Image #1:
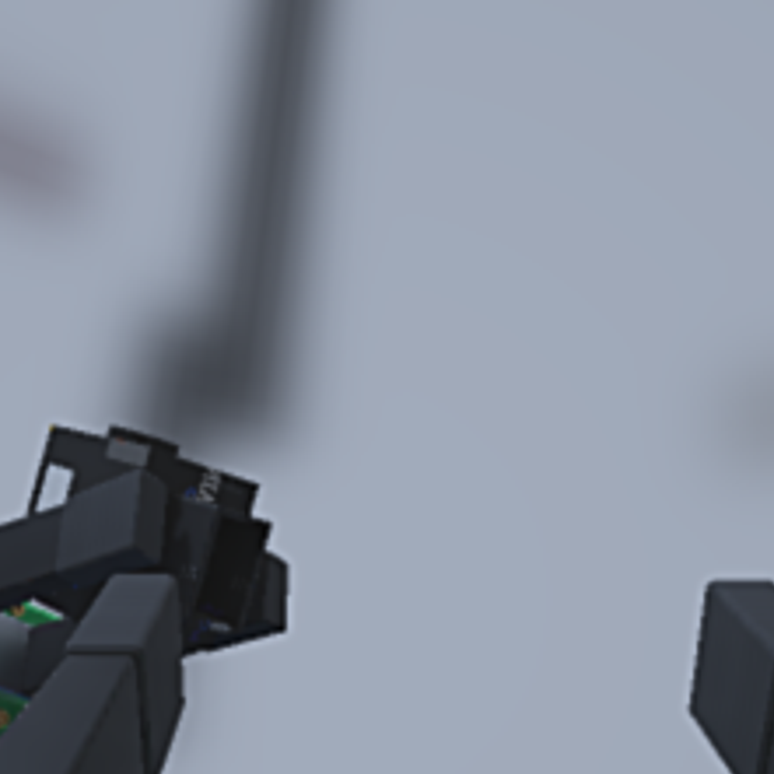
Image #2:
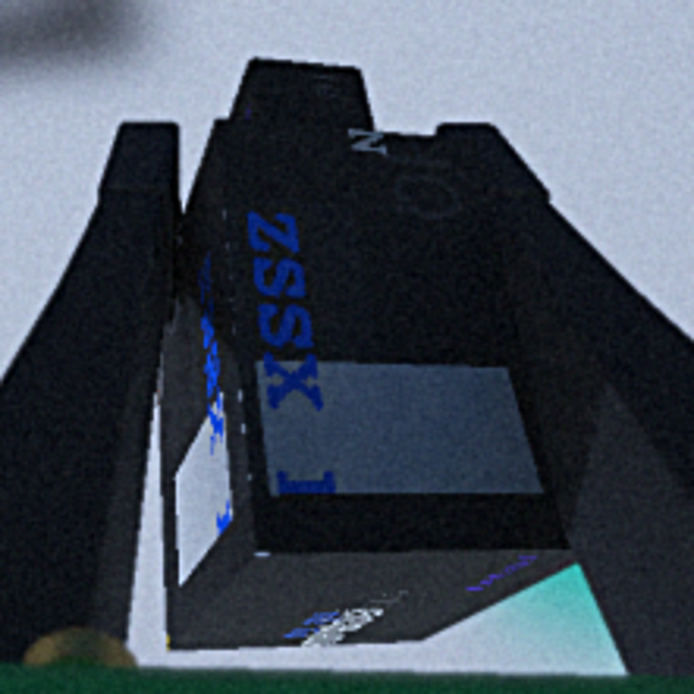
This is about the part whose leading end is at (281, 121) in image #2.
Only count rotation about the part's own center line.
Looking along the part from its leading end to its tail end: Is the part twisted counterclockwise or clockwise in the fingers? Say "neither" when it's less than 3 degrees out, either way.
Counterclockwise
